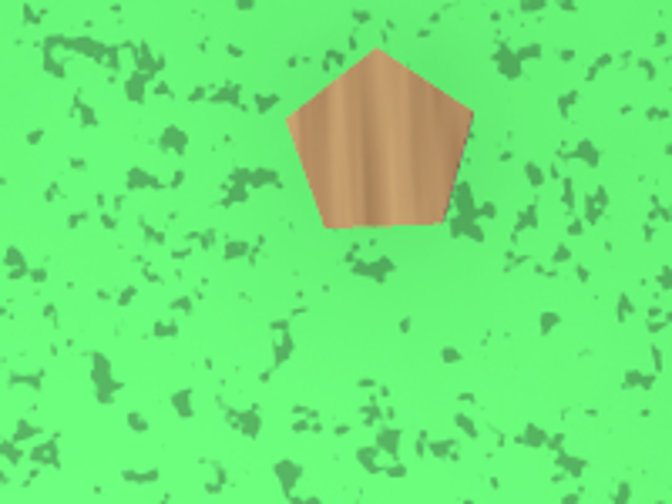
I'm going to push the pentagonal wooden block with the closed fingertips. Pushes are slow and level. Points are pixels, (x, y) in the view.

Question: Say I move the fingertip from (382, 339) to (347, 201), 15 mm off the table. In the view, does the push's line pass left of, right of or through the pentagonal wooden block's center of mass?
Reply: Left of it

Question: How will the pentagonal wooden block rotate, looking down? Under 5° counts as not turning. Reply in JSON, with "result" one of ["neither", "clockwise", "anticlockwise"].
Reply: {"result": "clockwise"}
